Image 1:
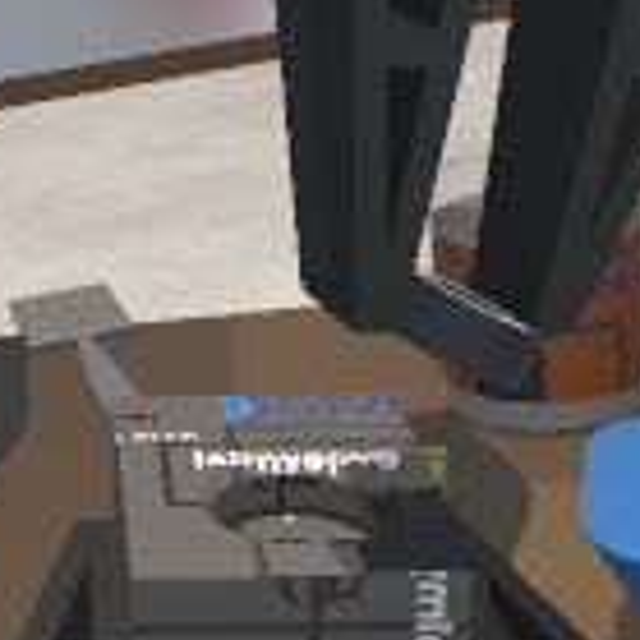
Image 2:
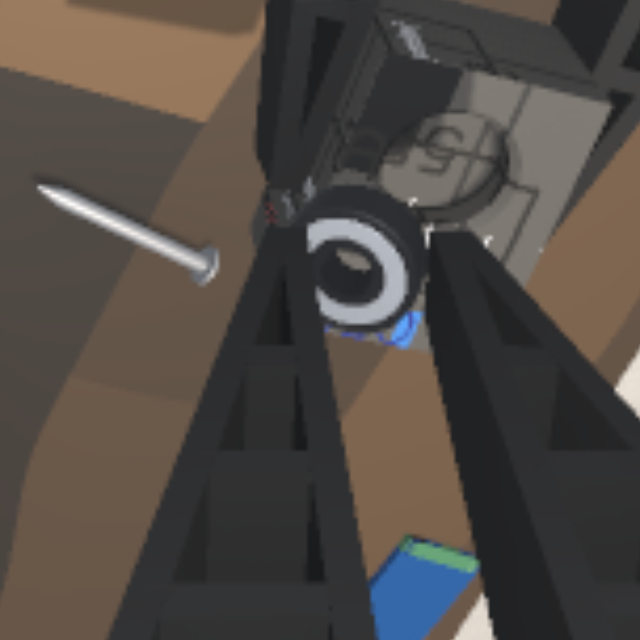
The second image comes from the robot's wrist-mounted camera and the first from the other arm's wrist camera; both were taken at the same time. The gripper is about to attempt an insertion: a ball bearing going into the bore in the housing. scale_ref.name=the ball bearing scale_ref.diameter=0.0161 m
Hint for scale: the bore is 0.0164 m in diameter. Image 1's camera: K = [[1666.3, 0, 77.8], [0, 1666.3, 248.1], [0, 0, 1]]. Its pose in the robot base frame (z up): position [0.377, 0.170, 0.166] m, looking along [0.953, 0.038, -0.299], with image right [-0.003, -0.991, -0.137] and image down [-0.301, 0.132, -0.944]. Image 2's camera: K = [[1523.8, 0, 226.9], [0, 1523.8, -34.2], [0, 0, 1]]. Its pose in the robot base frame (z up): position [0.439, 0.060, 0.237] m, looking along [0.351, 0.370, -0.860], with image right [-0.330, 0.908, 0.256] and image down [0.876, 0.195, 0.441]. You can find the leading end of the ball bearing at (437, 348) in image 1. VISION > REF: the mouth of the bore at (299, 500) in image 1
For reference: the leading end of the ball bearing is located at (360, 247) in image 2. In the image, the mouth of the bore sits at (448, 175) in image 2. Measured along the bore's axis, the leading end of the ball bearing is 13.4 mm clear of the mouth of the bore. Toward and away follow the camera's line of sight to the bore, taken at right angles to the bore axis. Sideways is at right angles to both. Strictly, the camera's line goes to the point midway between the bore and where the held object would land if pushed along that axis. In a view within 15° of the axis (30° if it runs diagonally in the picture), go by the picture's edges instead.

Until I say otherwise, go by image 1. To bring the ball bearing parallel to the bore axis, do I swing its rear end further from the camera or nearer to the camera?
Nearer
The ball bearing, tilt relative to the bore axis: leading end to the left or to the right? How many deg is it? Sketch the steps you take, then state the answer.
Leading end at (437, 348)
10 mm back along its center line: (490, 254)
If it were straight, that would be at (444, 246)
The difference has a component of 47.3 px to the right
At about 11.12 px/mm, that's 47.3 / 11.12 = 4.3 mm
Its rear end leans asin(4.3 / 10) = 25° that way, so its leading end points to the left
So: 25° left
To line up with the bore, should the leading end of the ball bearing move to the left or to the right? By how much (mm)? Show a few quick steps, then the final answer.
Leading end at (437, 348), bore at (299, 500)
Gap along the axis ≈ 13.4 mm
Pushed straight in, it lands at (429, 479)
Its miss has a component of 128.4 px to the right
Scale that way ≈ 10.74 px/mm
Offset = 128.4 / 10.74 = 12.0 mm
So: 12.0 mm left
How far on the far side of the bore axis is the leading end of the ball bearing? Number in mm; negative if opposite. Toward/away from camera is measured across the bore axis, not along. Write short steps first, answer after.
Image 1: leading end at (437, 348), bore at (299, 500)
Image 2: leading end at (360, 247), bore at (448, 175)
Let g be the gap along the axis, d the offset away from image 1's camera, and s the offset to the right in image 1
s ≈ 12.0 mm
In image 1 it looks 14.8 mm out along the axis: 0.9 g + 0.43 d - 0.02 s = 14.8
In image 2 it looks -12.5 mm across the axis (right is positive): -0.82 d - 0.57 s = -12.5
Solving: g = 13.4 mm, d = 6.9 mm
So: 6.9
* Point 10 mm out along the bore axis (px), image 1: (303, 401)
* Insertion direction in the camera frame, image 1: [0.00, 0.96, 0.30]
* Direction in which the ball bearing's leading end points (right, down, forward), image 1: [-0.45, 0.88, 0.15]
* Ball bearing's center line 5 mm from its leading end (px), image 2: (348, 270)
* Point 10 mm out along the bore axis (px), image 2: (470, 221)
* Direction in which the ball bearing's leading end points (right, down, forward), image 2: [0.35, -0.35, 0.87]
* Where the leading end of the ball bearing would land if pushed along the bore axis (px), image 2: (337, 183)
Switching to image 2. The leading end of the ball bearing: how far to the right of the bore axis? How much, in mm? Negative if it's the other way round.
-12.8
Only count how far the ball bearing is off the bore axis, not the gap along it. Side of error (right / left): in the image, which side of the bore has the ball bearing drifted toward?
Left
